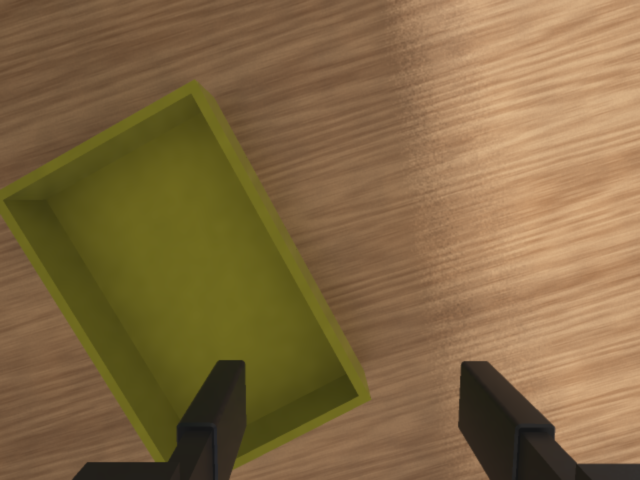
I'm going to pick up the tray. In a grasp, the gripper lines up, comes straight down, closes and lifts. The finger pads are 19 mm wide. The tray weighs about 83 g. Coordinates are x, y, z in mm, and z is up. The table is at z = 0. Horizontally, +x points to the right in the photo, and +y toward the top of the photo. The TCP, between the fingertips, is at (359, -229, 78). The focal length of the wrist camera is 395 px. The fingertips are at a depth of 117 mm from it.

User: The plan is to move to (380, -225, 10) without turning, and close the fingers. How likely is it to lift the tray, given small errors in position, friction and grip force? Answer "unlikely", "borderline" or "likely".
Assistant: borderline
